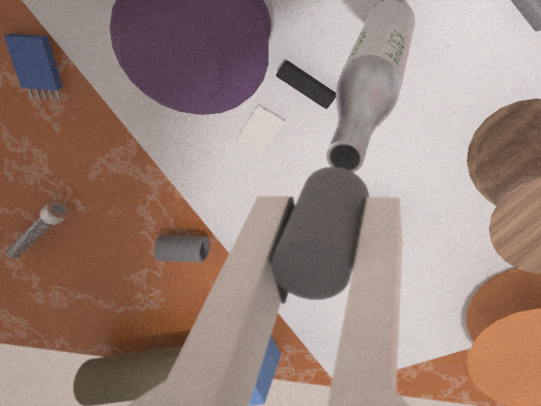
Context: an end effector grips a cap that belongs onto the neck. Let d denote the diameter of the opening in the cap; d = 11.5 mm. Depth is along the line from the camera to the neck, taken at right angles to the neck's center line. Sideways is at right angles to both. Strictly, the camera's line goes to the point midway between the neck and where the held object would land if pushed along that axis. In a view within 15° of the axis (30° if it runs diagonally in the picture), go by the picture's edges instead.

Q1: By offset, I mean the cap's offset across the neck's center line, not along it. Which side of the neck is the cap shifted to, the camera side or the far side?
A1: The camera side, 4.6 mm.
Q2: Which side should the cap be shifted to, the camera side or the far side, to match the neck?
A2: The far side, 4.6 mm.
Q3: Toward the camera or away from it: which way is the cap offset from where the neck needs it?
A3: Toward
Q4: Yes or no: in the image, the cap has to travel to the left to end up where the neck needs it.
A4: Yes
